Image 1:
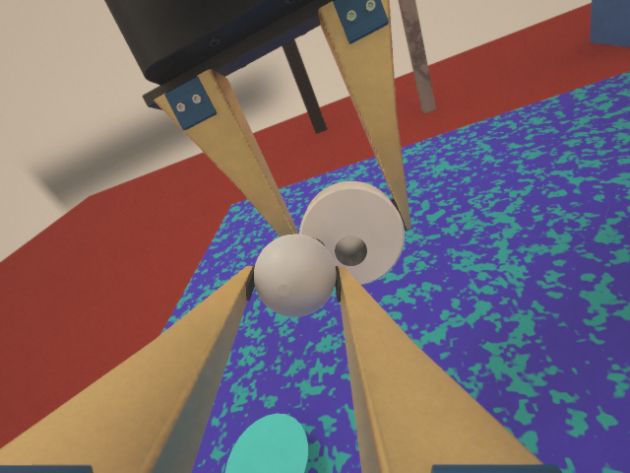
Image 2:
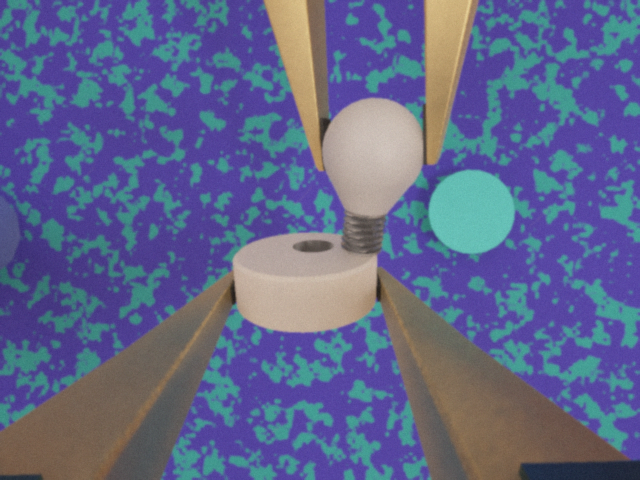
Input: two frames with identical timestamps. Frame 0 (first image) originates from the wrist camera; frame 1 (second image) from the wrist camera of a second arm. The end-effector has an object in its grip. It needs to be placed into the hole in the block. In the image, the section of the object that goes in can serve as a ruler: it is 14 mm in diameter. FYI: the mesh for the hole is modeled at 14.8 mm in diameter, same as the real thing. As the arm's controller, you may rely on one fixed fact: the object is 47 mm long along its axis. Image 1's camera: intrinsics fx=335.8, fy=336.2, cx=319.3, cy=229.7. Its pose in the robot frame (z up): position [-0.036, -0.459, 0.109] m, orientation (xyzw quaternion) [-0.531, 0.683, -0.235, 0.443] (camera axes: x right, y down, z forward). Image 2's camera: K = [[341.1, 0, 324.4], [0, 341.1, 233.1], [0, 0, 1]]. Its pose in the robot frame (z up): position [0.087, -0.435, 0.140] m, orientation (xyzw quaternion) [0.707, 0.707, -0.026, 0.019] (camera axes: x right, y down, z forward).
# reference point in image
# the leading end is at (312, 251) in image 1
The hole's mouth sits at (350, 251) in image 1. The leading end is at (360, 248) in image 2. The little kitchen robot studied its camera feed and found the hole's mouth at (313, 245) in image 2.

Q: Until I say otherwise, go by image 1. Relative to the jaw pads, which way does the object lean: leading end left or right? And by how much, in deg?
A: right, 11.6°
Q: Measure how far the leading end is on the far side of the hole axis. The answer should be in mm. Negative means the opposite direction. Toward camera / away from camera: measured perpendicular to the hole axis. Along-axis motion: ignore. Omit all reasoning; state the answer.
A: +1.2
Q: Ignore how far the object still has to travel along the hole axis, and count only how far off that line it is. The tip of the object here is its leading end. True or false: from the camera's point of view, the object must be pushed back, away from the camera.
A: False
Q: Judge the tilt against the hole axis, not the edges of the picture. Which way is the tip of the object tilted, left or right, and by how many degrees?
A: Right, 7.4 degrees
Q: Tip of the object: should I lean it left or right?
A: Left.
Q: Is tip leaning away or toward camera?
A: away
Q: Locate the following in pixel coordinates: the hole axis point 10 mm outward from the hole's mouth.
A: (351, 259)
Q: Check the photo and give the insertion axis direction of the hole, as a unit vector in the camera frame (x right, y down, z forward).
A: [0.06, -0.28, 0.96]
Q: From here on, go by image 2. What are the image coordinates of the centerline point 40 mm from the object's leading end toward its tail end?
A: (376, 122)
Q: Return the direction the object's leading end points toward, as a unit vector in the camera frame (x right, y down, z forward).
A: [-0.07, 0.93, 0.37]
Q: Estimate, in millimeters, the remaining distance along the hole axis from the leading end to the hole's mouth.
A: 1.0 mm
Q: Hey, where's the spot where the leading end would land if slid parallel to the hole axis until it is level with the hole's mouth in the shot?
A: (360, 251)
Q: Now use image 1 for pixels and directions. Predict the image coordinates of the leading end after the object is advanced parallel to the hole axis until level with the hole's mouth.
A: (312, 250)
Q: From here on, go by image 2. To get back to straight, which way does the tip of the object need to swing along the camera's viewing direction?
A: Toward the camera
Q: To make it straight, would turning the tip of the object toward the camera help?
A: Yes
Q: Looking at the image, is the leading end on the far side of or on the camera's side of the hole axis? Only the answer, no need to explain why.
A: camera's side
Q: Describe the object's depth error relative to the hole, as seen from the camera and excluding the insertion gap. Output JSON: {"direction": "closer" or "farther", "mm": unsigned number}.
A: {"direction": "closer", "mm": 6.5}
